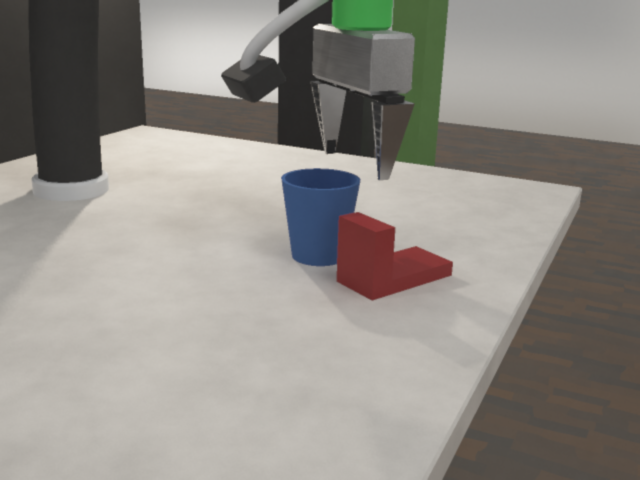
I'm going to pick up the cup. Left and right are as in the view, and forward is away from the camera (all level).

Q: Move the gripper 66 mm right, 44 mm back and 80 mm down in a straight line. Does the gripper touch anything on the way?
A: Yes
